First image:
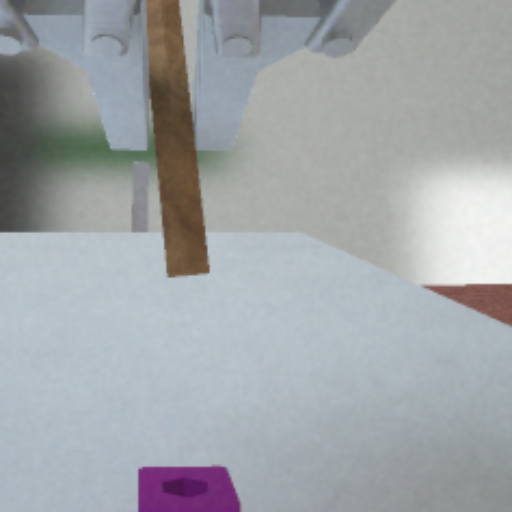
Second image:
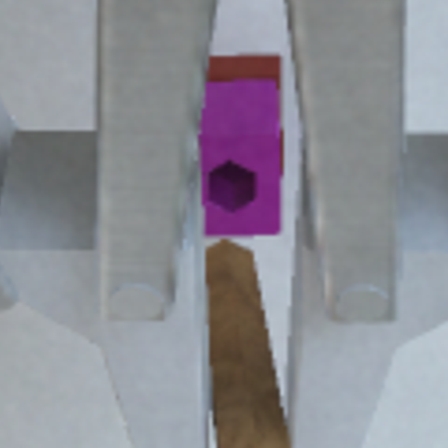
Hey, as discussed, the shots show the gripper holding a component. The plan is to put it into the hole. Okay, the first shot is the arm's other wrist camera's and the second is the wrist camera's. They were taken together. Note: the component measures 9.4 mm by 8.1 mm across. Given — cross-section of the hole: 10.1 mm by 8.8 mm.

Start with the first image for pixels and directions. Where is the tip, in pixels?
(188, 275)
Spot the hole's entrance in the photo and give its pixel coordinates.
(186, 485)
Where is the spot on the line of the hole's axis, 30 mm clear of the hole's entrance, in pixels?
(185, 318)
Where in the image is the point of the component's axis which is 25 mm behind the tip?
(175, 150)
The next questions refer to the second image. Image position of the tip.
(224, 265)
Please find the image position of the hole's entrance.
(231, 187)
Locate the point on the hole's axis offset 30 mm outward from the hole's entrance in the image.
(228, 272)
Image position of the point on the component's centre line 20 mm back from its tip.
(237, 350)
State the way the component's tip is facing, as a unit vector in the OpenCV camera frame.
[-0.10, -0.66, 0.74]
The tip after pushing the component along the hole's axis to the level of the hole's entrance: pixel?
(229, 156)
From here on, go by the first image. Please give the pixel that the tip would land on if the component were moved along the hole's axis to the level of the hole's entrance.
(188, 498)
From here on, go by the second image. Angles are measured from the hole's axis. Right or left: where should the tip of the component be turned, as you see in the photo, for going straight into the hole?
right
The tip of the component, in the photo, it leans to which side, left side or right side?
left
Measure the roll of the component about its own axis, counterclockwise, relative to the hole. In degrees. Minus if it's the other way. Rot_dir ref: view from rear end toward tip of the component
-3
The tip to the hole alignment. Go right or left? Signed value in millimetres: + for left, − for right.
-1
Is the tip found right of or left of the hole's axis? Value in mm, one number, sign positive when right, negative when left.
-1
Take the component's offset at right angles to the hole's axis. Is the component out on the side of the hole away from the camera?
No
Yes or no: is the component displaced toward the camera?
Yes
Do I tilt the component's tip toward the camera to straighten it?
No.
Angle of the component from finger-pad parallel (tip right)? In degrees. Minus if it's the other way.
-6
